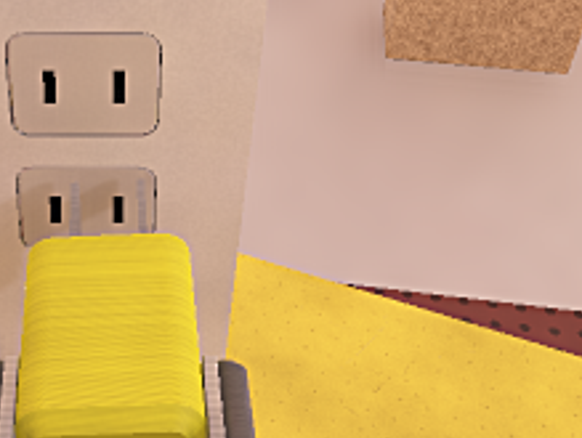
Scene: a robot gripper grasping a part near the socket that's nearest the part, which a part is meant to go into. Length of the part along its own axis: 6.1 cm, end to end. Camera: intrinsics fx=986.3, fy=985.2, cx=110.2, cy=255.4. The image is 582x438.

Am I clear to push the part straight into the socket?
No. Roll the part 2.9° clockwise, as seen from its tail end. Move the part 4 mm to the left and 8 mm further from the camera. Then guide it straight in.
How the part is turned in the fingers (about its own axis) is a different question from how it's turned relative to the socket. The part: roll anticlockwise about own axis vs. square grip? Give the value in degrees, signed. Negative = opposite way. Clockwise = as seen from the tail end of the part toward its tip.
2.9
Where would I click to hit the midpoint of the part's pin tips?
(108, 192)
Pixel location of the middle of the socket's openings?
(86, 210)
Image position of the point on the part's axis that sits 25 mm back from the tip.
(109, 283)
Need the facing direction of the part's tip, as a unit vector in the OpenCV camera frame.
[-0.01, -0.69, 0.72]
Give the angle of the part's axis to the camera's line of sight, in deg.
40.1
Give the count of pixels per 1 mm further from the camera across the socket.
3.8
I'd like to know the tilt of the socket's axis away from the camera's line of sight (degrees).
40.0
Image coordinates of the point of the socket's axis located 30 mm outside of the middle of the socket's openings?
(83, 316)
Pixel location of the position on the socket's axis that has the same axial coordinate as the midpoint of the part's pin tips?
(86, 222)
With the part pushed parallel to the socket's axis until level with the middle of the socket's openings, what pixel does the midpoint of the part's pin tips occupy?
(108, 180)
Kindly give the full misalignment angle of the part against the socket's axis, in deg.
1.2
